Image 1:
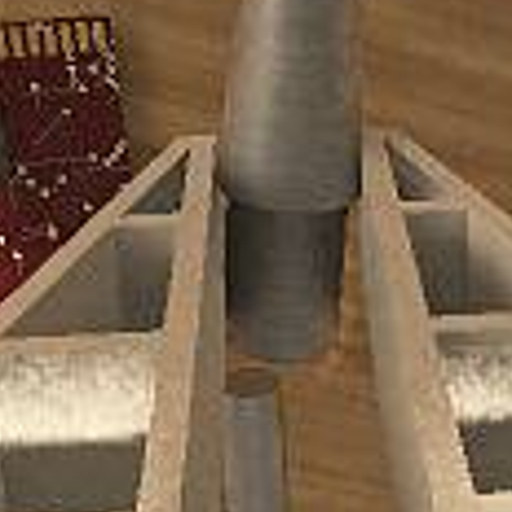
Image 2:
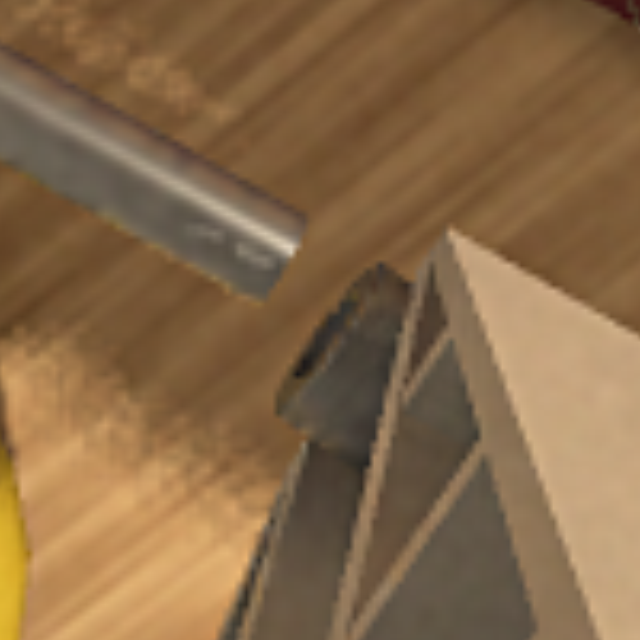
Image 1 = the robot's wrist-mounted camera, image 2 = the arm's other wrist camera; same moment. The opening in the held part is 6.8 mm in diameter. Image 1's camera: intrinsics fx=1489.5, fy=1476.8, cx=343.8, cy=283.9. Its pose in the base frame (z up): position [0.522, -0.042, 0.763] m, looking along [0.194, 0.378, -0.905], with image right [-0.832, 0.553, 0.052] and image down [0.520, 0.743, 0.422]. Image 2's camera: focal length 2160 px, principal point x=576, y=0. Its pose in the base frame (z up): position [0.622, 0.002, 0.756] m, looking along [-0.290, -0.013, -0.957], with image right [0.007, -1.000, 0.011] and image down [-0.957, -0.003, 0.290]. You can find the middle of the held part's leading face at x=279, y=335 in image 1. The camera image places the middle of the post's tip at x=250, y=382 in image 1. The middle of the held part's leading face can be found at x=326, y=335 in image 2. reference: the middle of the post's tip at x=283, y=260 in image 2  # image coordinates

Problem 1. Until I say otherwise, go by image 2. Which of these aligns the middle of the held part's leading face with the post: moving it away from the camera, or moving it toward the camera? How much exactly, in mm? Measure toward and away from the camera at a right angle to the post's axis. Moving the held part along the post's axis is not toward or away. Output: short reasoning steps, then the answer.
Image 2: leading end at x=326, y=335, post at x=283, y=260
Image 1: leading end at x=279, y=335, post at x=250, y=382
Let g be the gap along the axis, d the offset away from image 2's camera, and s the offset downward in image 2
s ≈ 2.9 mm
In image 2 it looks 4.9 mm out along the axis: 0.99 g - 0.11 d = 4.9
In image 1 it looks 4.6 mm out along the axis: 0.88 g + 0.43 d - 0.22 s = 4.6
Solving: g = 5.1 mm, d = 1.7 mm
=> Toward, 1.7 mm

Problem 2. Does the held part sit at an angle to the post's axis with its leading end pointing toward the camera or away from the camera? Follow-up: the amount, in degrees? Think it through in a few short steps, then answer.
Leading end at x=326, y=335
10 mm back along its center line: x=447, y=422
If it were straight, that would be at x=457, y=408
The difference has a component of 0.3 px away from the camera
At about 3.14 px/mm, that's 0.3 / 3.14 = 0.1 mm
Its rear end leans asin(0.1 / 10) = 1° that way, so its leading end points toward the camera
=> Toward, 1 degree

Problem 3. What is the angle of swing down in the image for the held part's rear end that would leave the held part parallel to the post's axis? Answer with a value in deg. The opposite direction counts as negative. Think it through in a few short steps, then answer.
Leading end at x=326, y=335
10 mm back along its center line: x=447, y=422
If it were straight, that would be at x=457, y=408
The difference has a component of 16.9 px down in the image
At about 15.37 px/mm, that's 16.9 / 15.37 = 1.1 mm
Its rear end leans asin(1.1 / 10) = 6° that way, so its leading end points up in the image
=> -6

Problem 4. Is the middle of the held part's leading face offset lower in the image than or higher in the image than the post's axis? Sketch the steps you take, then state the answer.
Leading end at x=326, y=335, post at x=283, y=260
Gap along the axis ≈ 5.1 mm
Pushed straight on, it lands at x=258, y=298
Its miss has a component of 44.8 px down in the image
Scale that way ≈ 15.66 px/mm
Offset = 44.8 / 15.66 = 2.9 mm
=> Lower

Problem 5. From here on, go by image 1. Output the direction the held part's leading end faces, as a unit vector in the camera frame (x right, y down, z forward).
[-0.07, 0.89, 0.45]

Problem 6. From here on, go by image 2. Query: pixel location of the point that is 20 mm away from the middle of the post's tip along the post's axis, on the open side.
x=546, y=407

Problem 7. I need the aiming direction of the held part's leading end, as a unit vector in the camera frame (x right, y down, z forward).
[-0.79, -0.60, -0.15]

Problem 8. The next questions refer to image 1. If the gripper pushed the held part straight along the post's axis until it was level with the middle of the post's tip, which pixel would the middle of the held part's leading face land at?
x=282, y=378
